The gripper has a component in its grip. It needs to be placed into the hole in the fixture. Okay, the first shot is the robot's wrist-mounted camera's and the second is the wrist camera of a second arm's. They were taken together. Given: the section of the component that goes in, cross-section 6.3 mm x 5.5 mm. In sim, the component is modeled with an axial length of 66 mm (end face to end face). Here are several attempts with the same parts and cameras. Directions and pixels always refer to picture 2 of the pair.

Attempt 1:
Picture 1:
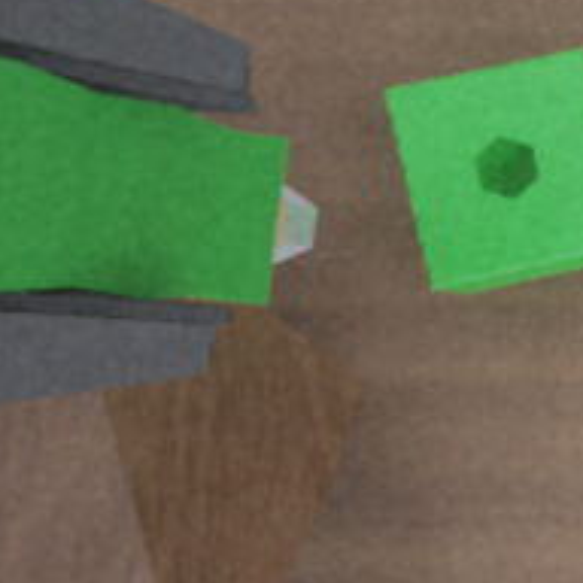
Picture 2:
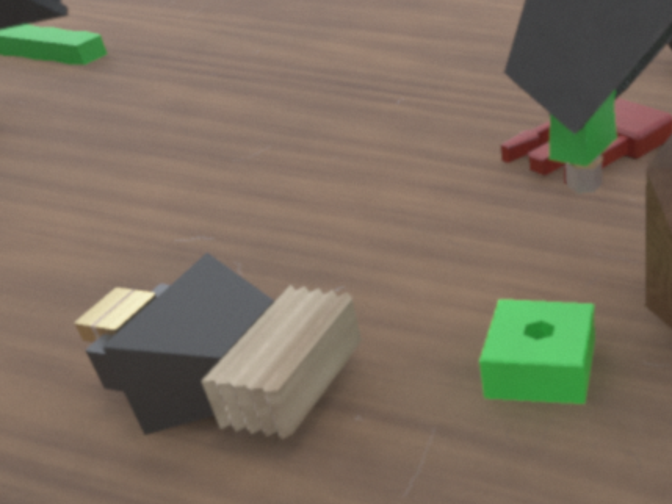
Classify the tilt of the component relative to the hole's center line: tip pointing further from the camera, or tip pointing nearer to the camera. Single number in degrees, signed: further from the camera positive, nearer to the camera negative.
0

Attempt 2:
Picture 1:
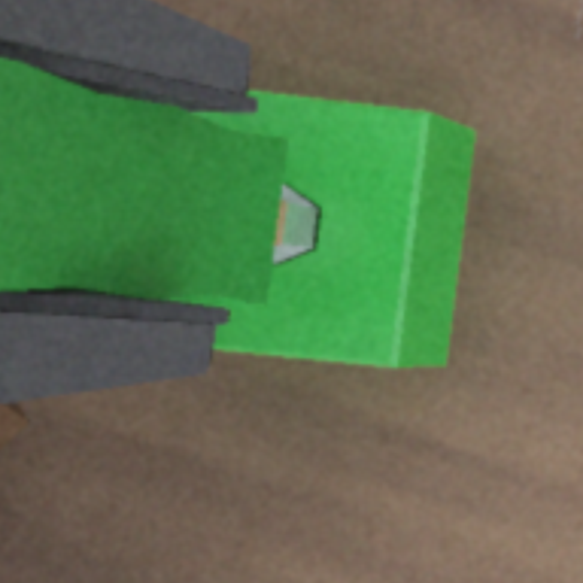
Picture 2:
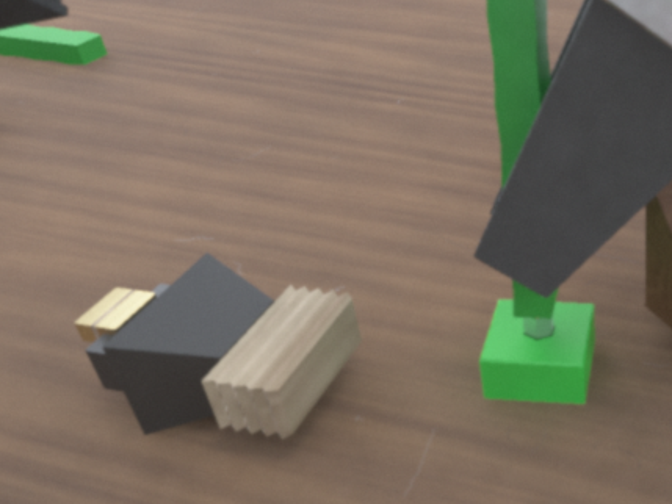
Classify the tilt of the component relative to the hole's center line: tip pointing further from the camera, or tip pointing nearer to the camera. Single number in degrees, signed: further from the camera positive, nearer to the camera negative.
0

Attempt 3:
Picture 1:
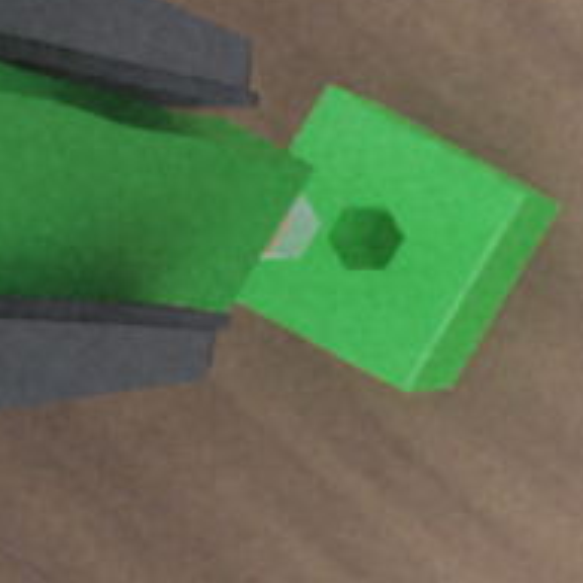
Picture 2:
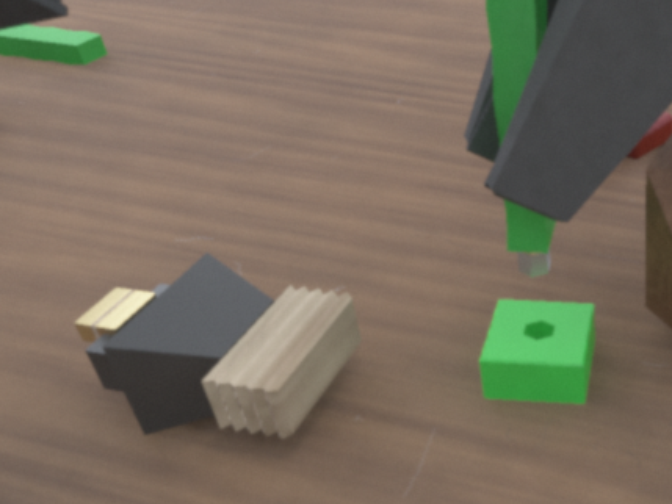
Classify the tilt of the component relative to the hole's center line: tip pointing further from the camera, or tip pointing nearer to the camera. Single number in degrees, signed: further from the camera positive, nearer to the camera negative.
0

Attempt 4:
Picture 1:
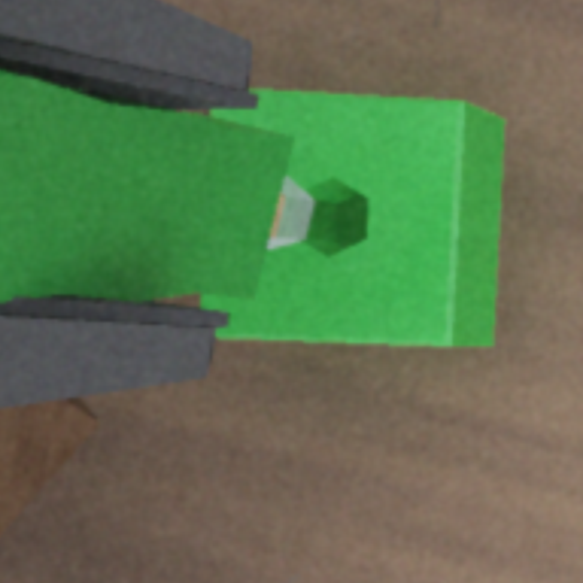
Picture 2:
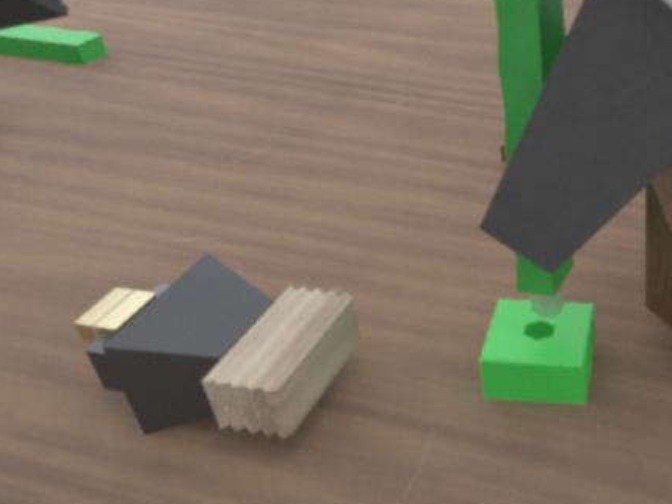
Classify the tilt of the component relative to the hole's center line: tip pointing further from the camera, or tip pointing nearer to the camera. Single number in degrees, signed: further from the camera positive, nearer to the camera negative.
-2

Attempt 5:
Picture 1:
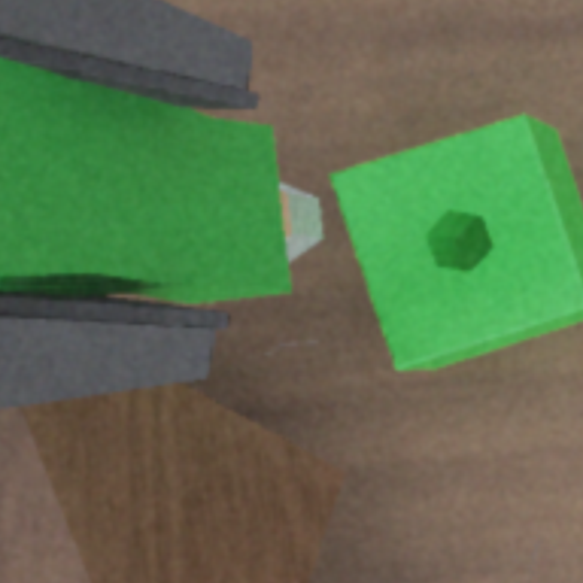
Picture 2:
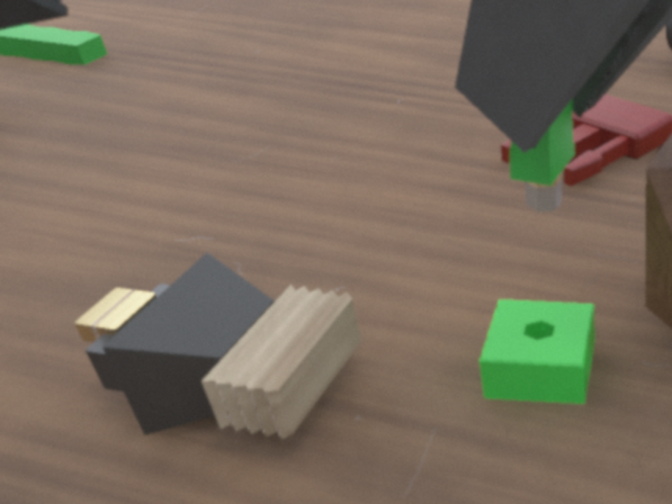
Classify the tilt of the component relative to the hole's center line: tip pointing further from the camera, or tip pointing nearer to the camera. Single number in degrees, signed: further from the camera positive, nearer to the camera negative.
1

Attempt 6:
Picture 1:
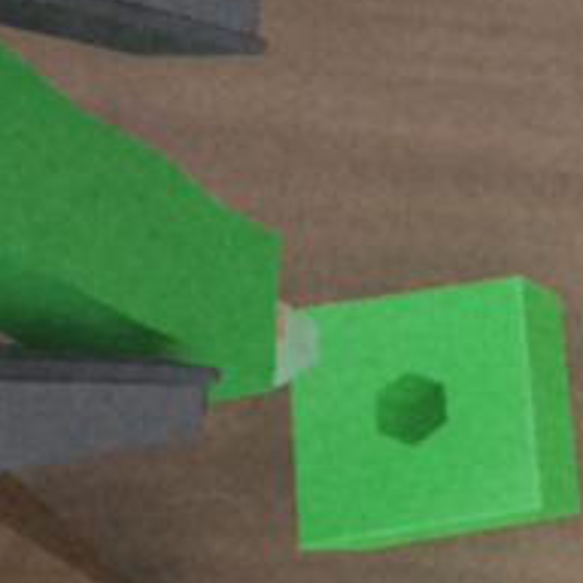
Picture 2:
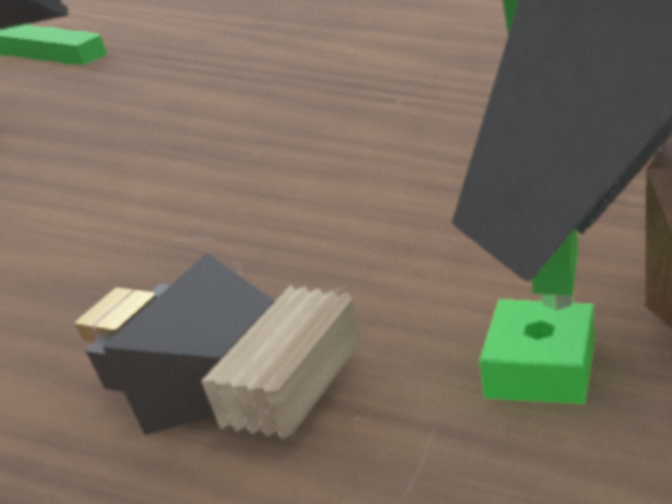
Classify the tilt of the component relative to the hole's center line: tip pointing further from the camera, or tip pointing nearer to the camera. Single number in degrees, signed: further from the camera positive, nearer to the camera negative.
10
